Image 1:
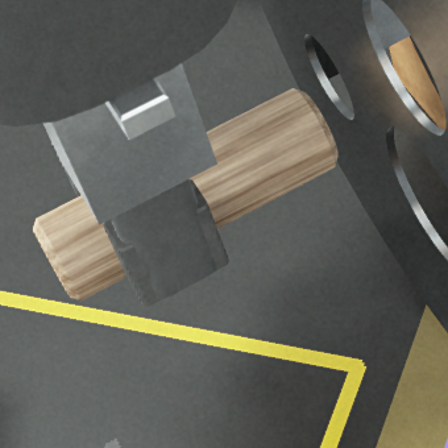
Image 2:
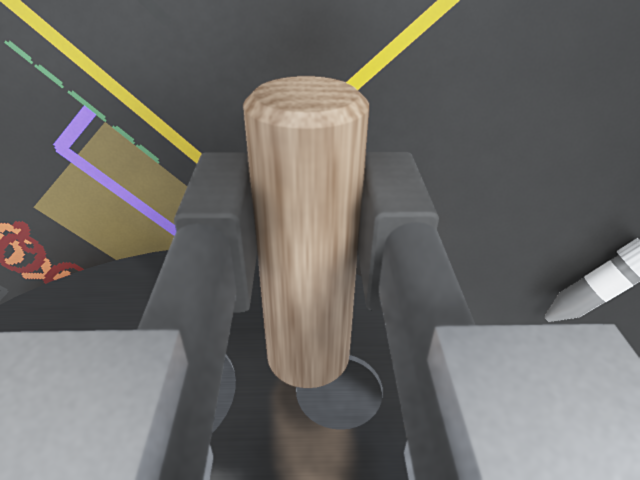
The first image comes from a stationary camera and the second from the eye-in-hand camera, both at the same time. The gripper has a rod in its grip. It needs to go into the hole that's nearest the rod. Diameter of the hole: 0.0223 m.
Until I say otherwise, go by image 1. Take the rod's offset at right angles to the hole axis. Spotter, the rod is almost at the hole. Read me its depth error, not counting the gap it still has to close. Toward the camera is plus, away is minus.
+1.8 mm
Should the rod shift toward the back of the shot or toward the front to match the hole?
Toward the back
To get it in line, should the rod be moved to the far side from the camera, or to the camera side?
To the far side from the camera, 1.8 mm.
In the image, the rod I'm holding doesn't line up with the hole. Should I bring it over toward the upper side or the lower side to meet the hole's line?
upper
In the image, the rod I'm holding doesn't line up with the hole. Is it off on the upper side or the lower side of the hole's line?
lower
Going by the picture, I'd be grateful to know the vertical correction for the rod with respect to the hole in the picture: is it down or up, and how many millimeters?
Up, 8.6 mm
